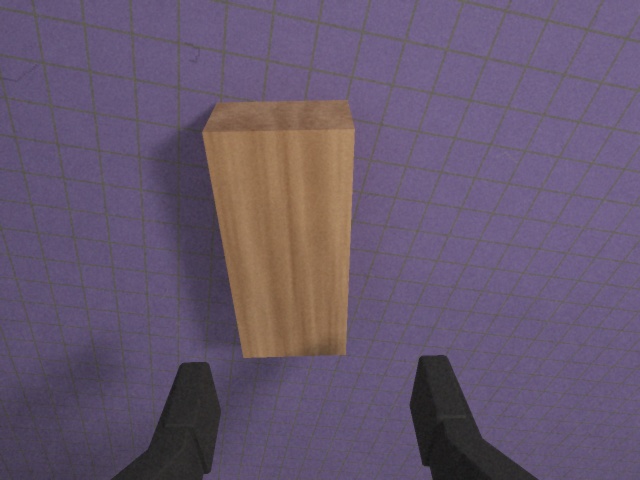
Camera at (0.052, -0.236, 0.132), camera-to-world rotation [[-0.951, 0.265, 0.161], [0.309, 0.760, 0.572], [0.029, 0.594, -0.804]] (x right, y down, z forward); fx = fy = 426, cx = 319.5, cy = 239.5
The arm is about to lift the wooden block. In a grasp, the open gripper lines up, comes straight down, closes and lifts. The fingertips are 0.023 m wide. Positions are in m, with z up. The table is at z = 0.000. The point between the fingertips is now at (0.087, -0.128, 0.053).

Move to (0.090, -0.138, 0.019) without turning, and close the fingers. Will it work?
Yes.

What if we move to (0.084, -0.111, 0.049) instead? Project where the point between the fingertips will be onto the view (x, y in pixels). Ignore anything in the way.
(338, 400)

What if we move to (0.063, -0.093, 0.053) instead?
(411, 426)

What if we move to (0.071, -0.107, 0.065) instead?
(386, 446)

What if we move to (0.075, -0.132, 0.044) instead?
(345, 344)

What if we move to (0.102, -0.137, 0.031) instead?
(263, 324)

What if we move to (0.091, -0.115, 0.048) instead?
(314, 396)

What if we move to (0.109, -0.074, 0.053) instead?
(302, 474)
